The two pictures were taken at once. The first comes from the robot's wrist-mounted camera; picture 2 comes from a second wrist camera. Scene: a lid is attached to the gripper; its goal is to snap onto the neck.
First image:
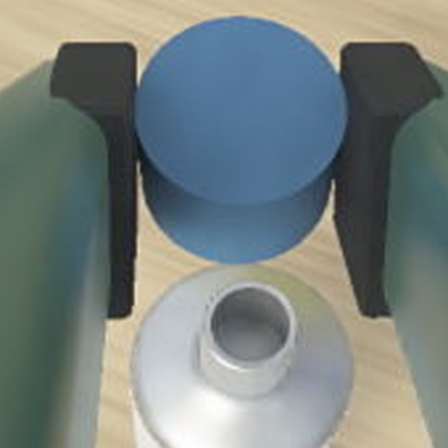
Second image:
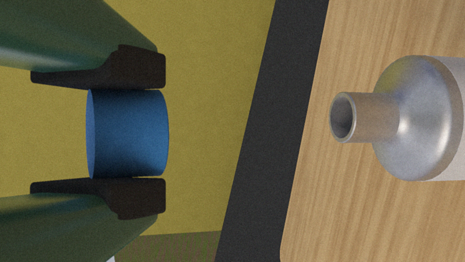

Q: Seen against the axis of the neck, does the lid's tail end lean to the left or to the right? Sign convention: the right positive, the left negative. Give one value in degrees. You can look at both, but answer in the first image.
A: -1
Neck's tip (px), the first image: [250, 324]
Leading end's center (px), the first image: [236, 176]
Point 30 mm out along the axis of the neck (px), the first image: [267, 233]
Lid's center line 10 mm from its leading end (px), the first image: [239, 127]
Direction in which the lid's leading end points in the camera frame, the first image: [0.02, 0.45, 0.89]
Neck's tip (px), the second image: [341, 117]
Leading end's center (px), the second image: [159, 132]
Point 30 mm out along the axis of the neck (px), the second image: [219, 115]
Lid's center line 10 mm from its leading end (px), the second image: [110, 133]
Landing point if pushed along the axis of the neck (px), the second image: [340, 133]
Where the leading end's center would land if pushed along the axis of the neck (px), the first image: [220, 321]
